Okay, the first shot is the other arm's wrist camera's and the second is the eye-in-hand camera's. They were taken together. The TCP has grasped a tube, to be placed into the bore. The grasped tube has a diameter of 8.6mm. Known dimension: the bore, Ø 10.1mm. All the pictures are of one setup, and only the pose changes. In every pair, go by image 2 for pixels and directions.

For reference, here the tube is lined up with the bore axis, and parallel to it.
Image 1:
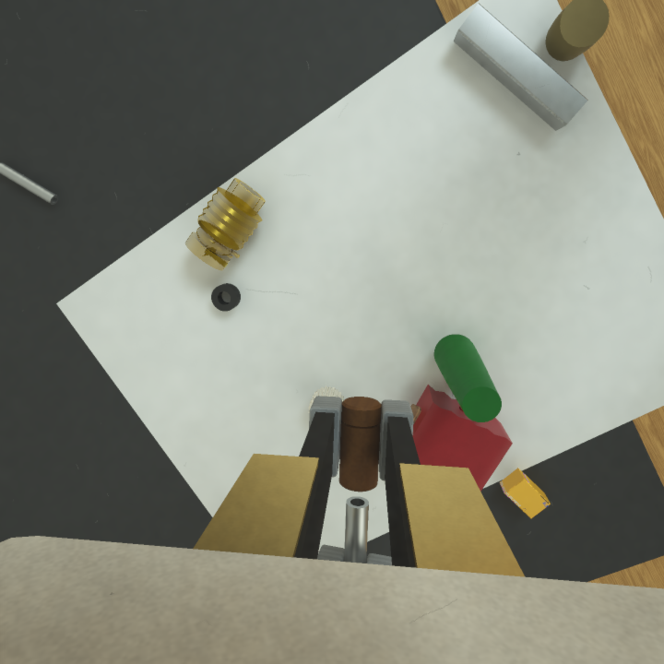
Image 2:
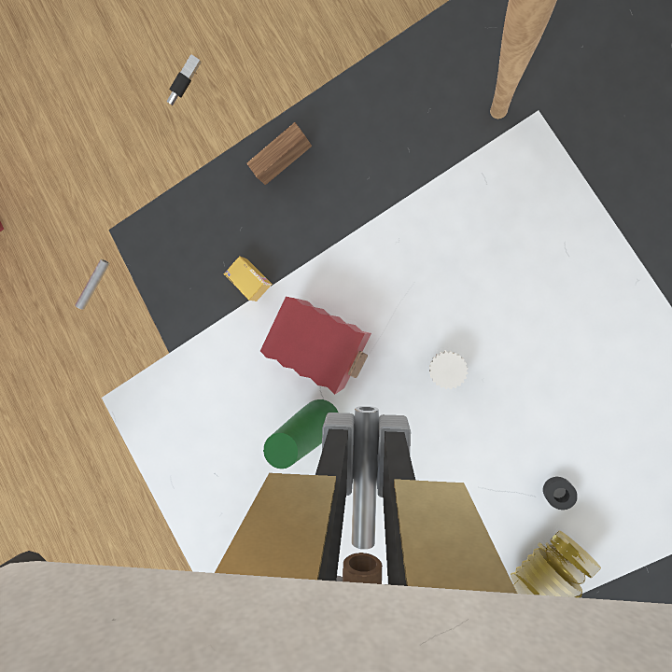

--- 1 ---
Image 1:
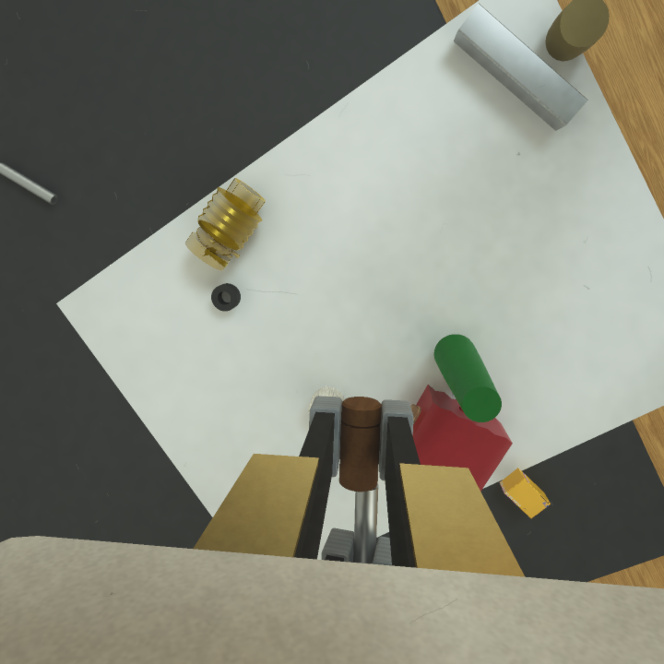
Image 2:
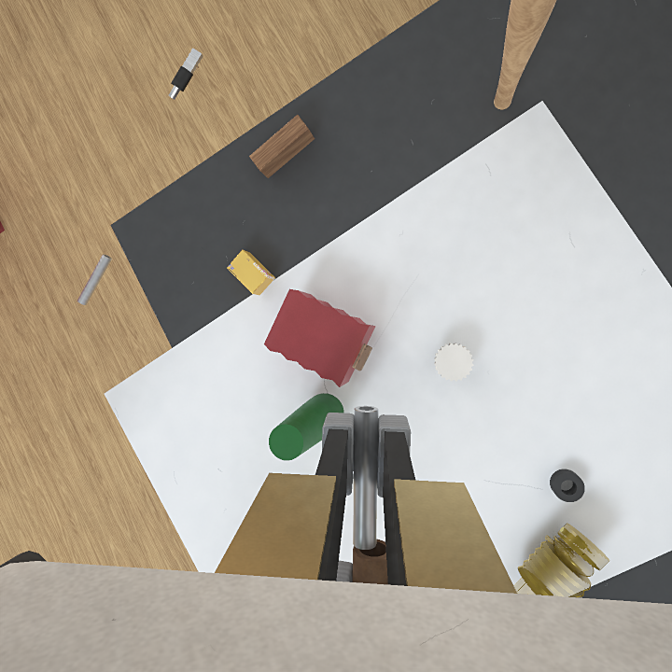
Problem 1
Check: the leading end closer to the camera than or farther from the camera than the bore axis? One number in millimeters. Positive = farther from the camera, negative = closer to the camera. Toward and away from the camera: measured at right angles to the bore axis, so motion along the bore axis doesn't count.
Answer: 1.3
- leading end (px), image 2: (364, 543)

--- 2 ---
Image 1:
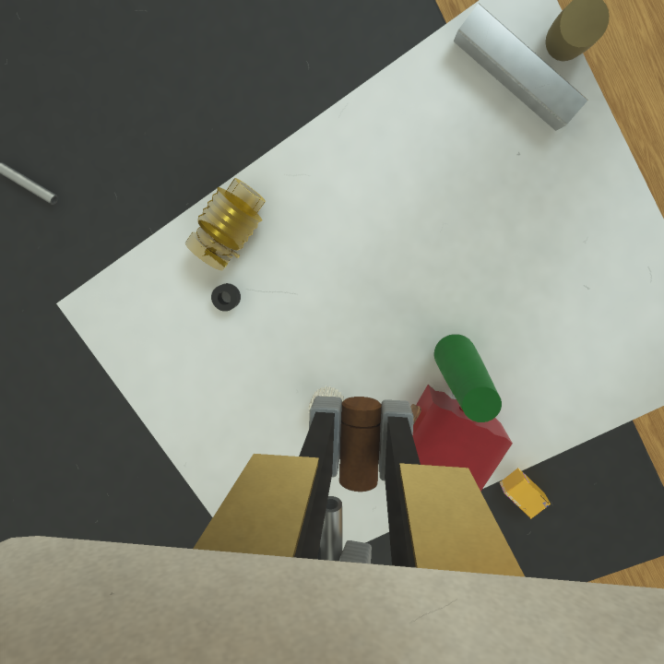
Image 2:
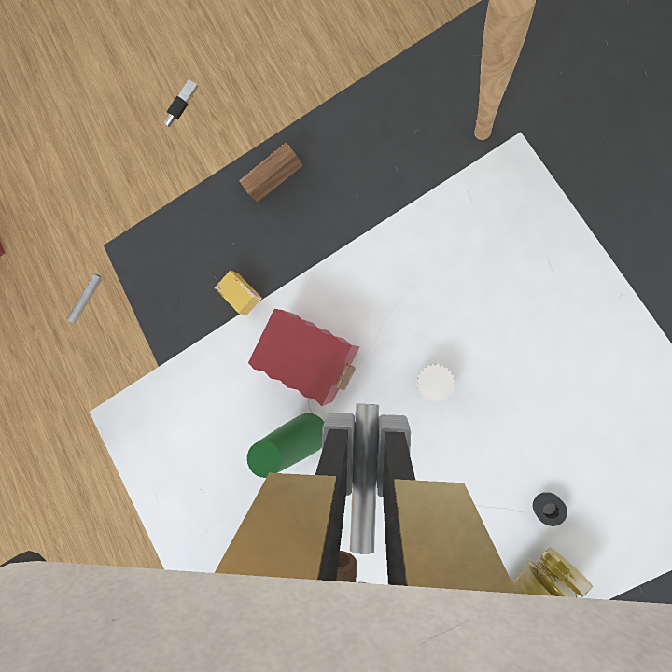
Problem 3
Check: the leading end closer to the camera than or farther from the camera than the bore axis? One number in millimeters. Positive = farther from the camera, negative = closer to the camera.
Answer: -6.1
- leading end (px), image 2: (362, 550)

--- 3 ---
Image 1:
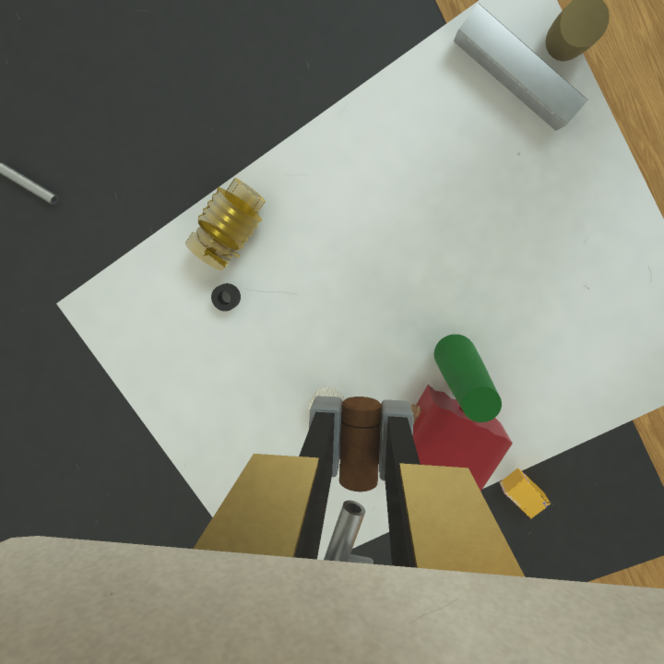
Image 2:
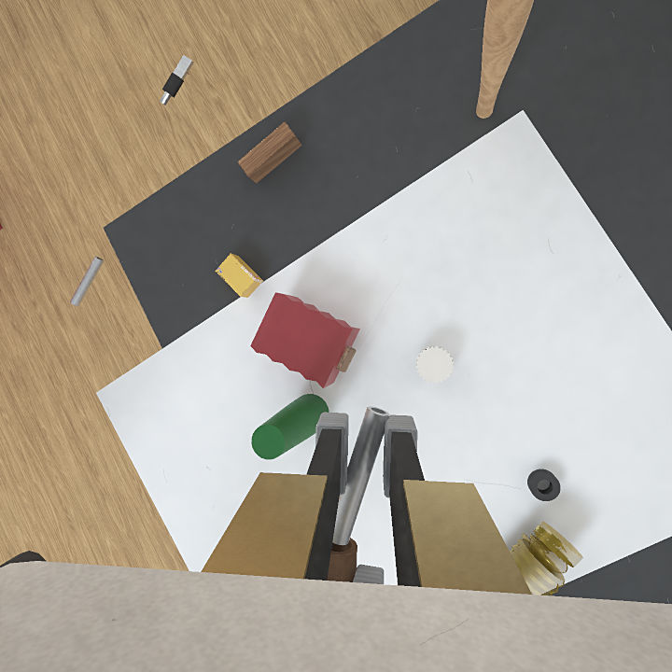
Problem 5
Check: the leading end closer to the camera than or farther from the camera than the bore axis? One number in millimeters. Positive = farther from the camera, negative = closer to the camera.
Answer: -6.8
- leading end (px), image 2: (337, 537)

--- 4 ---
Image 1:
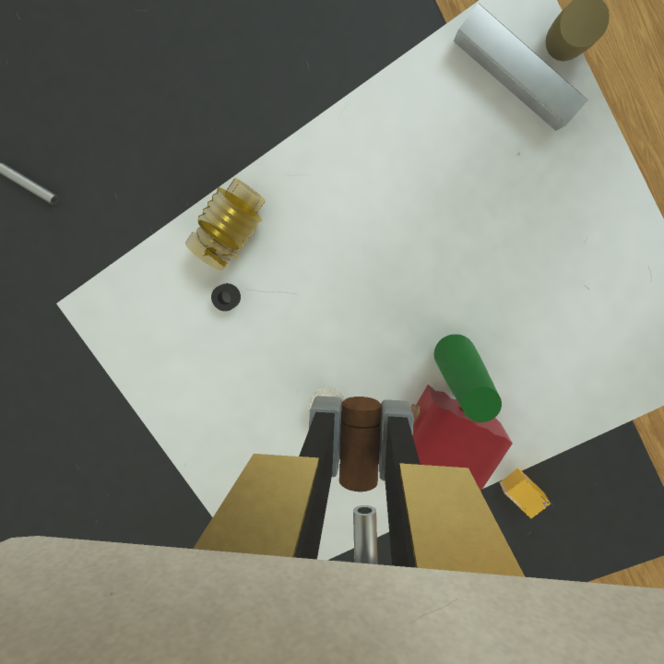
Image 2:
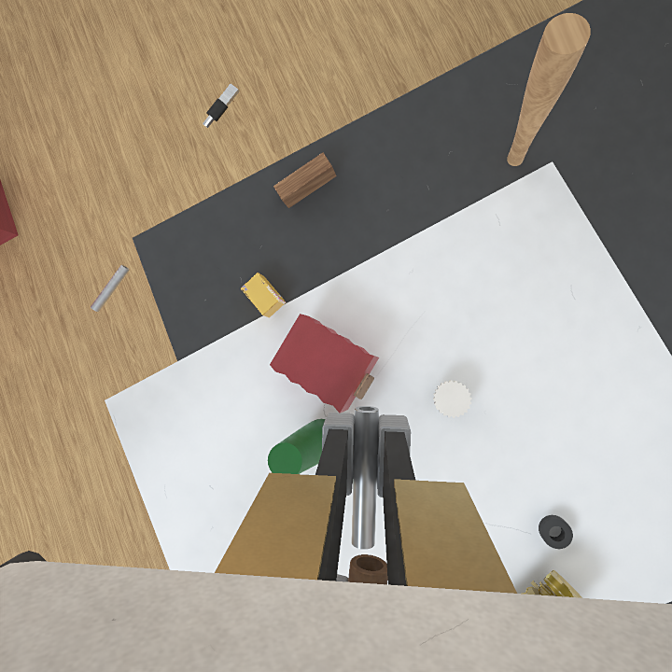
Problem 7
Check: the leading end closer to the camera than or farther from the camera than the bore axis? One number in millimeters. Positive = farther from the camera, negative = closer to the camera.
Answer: -3.3
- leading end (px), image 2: (363, 542)
